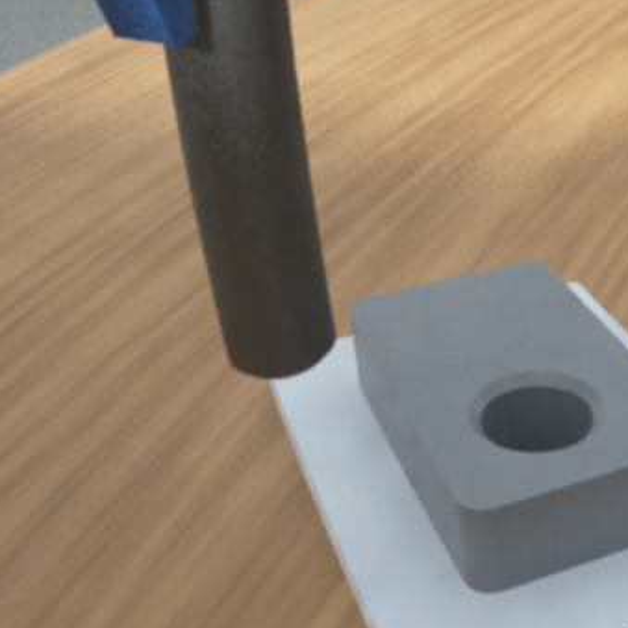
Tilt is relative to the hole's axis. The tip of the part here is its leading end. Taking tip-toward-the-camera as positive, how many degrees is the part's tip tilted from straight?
-2 degrees

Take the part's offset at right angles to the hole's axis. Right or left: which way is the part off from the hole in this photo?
It's off to the left.
